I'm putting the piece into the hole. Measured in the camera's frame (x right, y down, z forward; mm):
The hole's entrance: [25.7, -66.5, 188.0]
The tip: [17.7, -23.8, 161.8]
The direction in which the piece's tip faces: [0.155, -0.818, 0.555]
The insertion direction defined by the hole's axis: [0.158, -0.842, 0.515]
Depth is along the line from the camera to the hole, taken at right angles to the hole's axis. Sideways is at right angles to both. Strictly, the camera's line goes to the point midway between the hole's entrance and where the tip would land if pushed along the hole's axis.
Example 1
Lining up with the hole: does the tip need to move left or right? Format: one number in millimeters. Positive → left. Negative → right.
0.0
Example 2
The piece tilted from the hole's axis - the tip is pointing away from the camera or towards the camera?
away
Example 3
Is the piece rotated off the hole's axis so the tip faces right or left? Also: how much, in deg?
0°
